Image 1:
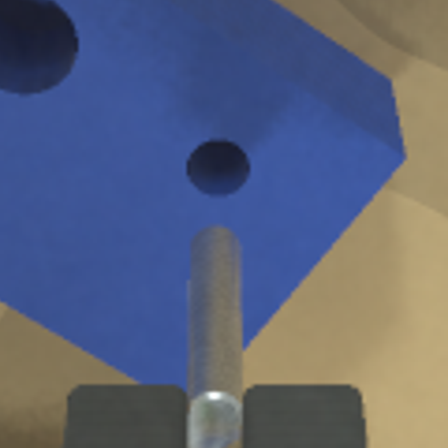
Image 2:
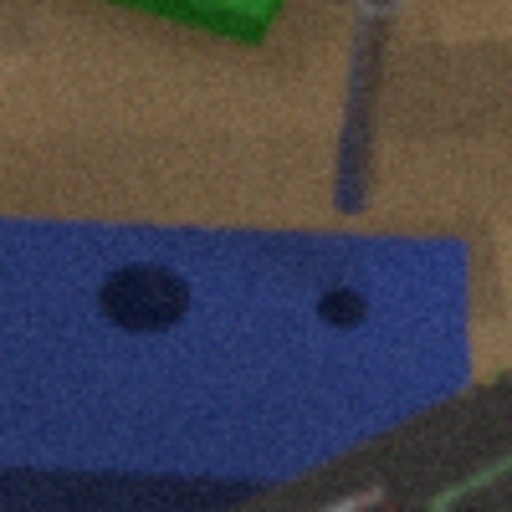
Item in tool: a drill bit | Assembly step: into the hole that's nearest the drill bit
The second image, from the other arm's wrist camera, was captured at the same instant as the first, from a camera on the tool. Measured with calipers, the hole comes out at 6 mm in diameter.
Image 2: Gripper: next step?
It's lined up and straight, so push it straight in.
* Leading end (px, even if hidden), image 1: (215, 245)
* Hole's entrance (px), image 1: (218, 168)
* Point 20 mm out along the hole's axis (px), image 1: (218, 273)
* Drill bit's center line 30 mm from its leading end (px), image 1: (215, 440)
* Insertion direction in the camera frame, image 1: [0.00, -0.54, 0.84]
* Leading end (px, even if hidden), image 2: (352, 203)
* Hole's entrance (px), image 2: (342, 308)
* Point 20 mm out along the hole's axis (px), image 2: (360, 174)
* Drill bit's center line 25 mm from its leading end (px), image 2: (377, 13)
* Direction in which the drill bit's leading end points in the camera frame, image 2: [0.01, 0.51, 0.86]
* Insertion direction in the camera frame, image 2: [0.00, 0.51, 0.86]
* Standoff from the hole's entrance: 15.8 mm
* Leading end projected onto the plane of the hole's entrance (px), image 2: (337, 307)
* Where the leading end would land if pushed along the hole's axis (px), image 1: (214, 164)
